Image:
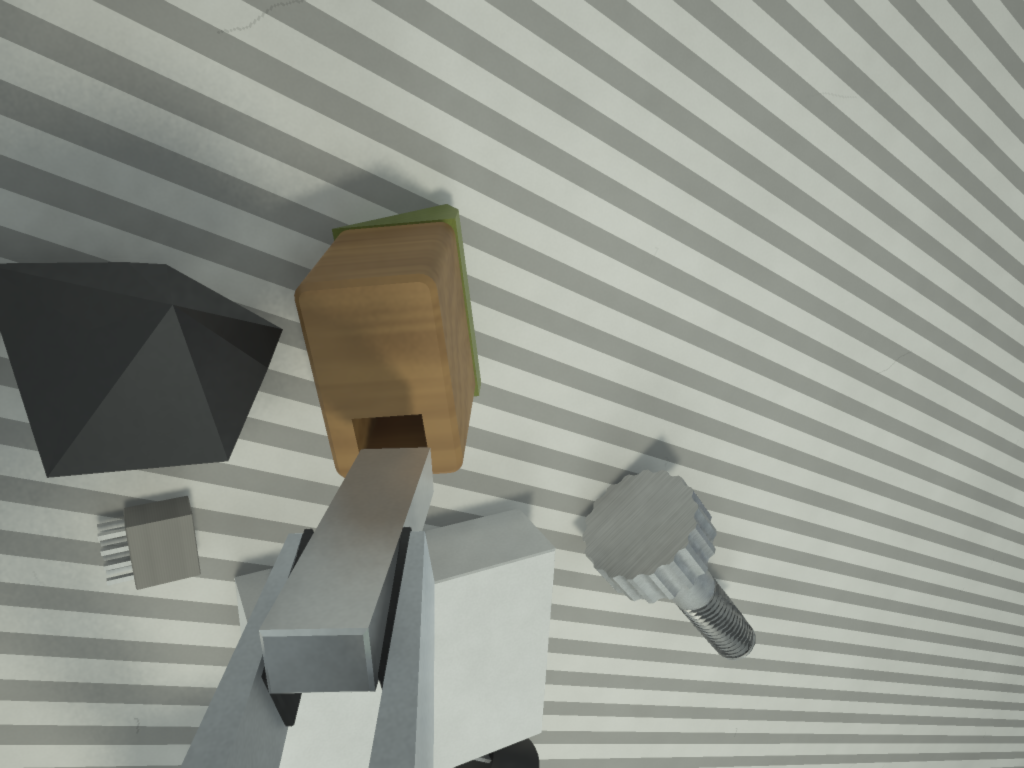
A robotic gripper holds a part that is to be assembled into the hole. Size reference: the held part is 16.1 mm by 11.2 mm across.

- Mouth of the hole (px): (391, 438)
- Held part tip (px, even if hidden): (398, 469)
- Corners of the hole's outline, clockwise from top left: (351, 418), (421, 413), (429, 458), (361, 462)
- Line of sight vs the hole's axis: 33°
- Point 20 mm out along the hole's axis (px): (376, 483)
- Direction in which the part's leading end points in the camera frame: [0.02, -0.30, 0.95]
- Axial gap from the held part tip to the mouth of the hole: 20.9 mm
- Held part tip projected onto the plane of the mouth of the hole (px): (411, 423)
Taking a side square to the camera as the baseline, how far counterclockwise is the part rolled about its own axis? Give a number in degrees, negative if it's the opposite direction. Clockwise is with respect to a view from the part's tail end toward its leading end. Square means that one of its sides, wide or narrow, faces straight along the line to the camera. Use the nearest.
26
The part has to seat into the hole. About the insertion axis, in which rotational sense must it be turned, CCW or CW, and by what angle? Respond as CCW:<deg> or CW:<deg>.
CCW:3
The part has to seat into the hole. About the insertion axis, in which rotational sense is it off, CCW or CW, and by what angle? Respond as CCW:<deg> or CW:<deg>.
CW:3
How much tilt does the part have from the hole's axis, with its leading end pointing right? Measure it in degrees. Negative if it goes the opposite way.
3
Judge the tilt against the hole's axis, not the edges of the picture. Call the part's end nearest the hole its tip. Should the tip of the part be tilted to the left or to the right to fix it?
The tip should be tilted to the left.
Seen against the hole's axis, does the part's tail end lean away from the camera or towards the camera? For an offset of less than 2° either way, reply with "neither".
Towards
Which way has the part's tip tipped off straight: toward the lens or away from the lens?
Away from the lens, by 10°.
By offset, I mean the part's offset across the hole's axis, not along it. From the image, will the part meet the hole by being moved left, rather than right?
Yes
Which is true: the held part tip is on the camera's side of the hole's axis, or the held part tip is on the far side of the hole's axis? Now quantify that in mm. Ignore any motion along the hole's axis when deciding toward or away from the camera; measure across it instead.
Camera's side, 6.1 mm
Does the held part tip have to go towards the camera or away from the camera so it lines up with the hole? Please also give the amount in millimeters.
Away, 6.1 mm
